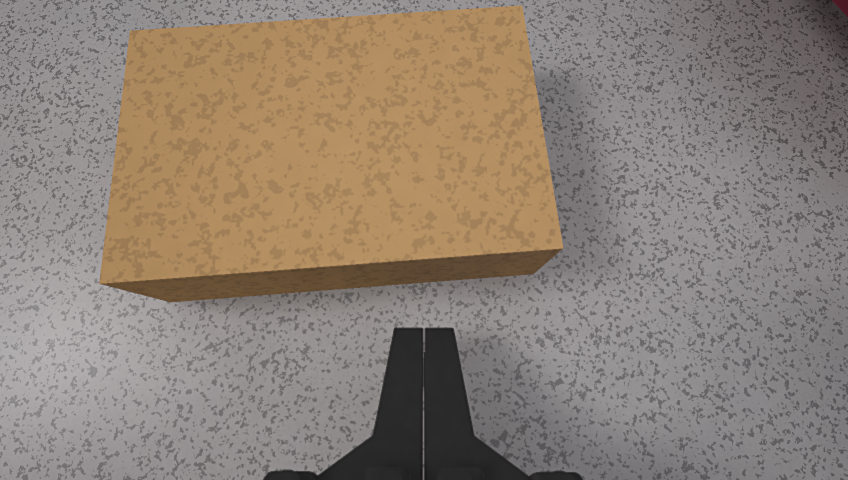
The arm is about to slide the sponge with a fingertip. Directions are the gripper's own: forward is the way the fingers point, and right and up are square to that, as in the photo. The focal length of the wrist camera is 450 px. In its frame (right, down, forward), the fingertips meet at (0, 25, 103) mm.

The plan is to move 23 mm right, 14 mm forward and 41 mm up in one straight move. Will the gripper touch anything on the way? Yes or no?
Yes

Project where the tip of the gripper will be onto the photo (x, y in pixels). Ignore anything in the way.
(536, 158)
